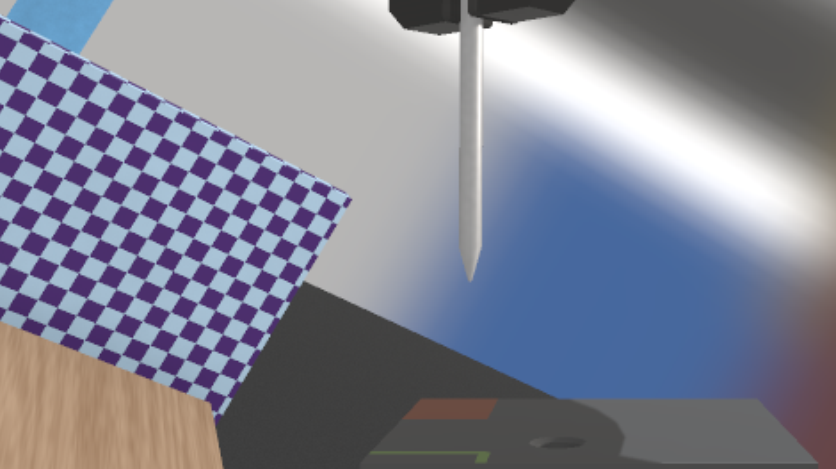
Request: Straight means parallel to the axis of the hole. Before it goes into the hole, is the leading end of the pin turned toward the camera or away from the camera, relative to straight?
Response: away

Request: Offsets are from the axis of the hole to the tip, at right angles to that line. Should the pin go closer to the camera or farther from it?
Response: Closer

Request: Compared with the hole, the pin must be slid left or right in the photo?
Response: Right

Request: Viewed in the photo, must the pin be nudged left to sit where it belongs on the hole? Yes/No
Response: No
